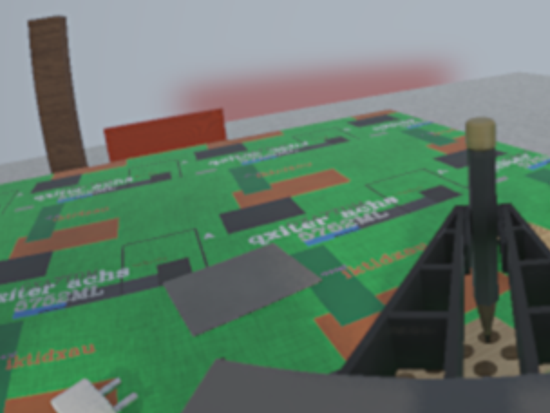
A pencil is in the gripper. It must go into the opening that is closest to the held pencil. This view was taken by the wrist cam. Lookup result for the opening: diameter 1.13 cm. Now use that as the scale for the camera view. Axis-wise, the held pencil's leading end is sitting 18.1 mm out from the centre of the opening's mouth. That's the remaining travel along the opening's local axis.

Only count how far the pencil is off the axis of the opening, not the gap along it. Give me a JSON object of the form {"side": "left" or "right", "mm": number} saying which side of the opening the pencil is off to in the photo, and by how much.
{"side": "right", "mm": 1.7}
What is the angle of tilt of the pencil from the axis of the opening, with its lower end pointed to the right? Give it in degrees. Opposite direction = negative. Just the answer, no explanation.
-1
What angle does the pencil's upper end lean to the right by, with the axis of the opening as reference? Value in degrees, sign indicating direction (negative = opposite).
1
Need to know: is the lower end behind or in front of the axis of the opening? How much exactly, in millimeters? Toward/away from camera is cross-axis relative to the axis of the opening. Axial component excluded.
in front, 2.5 mm
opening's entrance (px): (485, 368)
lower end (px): (487, 343)
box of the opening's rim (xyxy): [472, 360, 497, 377]
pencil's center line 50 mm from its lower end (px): (484, 244)
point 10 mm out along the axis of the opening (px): (484, 353)
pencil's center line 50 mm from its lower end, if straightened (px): (482, 244)
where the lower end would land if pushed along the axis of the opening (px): (489, 372)
